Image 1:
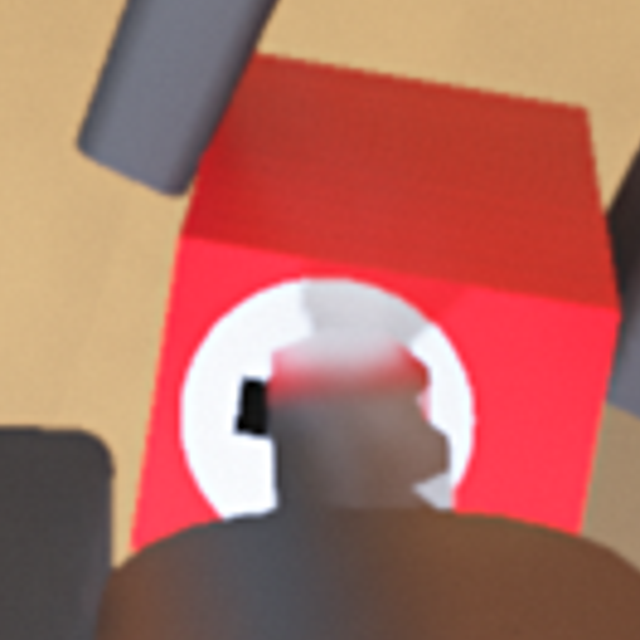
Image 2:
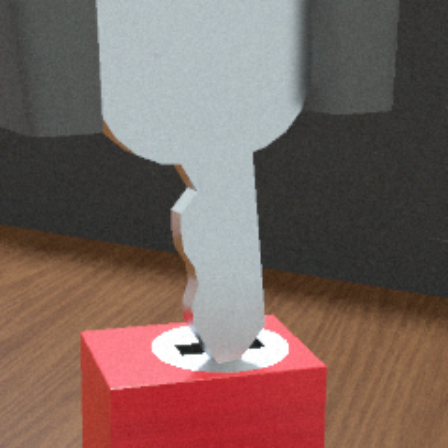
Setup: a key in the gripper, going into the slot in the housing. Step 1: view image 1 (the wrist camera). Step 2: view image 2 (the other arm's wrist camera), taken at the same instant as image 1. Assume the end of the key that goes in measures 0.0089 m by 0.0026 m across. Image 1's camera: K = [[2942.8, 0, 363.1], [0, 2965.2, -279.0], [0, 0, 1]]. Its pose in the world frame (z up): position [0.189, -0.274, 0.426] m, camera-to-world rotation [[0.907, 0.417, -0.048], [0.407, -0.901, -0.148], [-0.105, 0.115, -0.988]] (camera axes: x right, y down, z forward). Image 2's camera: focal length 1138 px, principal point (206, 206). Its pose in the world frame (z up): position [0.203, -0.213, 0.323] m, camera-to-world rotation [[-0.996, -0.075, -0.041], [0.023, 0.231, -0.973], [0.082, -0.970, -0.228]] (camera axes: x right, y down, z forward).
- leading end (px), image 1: (353, 351)
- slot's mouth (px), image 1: (327, 419)
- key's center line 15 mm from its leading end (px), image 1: (366, 481)
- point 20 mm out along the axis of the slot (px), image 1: (307, 587)
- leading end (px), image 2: (224, 357)
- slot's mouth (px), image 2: (220, 346)
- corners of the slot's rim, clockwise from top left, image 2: (173, 345), (257, 337), (267, 347), (181, 356)
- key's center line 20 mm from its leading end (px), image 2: (208, 171)
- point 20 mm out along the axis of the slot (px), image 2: (222, 165)
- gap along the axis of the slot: 0 mm
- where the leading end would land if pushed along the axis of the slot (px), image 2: (224, 360)
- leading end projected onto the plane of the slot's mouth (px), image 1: (354, 349)
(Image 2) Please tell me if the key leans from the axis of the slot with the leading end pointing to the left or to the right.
right
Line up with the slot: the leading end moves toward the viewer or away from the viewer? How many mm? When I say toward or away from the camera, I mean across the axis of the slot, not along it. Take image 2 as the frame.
4 mm away
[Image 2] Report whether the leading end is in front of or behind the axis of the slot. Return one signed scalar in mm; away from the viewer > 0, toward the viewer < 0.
-4
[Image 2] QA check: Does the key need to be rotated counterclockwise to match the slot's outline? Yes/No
No
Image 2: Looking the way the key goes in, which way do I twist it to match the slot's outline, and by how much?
Clockwise, 7°
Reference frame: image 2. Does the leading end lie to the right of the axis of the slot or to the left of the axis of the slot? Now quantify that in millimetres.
0 mm
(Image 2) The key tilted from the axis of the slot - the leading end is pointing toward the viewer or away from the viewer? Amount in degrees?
1° toward
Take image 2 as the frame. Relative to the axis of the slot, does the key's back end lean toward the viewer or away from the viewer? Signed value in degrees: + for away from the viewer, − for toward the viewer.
1
